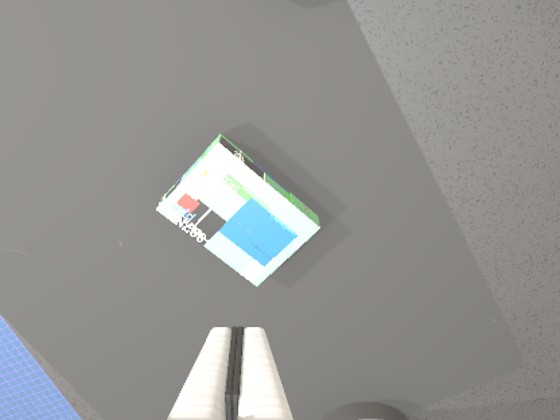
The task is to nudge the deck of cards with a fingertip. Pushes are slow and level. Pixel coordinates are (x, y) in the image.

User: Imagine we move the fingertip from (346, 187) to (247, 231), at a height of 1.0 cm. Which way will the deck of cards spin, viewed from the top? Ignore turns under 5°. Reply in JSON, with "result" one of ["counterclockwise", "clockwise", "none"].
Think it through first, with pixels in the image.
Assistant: In the image, it goes mostly left.
The center of mass is at (239, 212).
The push's line passes below the center of mass.
Pushing left, below the center of mass, turns it clockwise.
Answer: {"result": "clockwise"}
